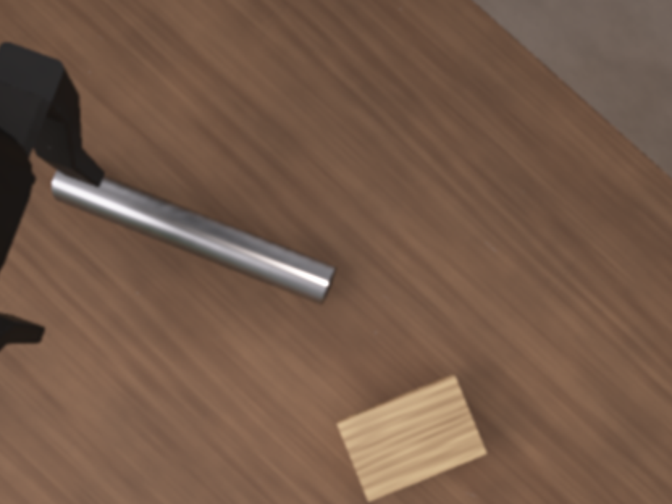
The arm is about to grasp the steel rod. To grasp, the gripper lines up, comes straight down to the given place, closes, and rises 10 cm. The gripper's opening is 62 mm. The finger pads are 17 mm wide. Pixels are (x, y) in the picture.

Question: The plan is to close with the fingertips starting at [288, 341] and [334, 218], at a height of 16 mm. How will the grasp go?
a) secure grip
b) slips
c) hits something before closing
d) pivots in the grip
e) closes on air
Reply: b
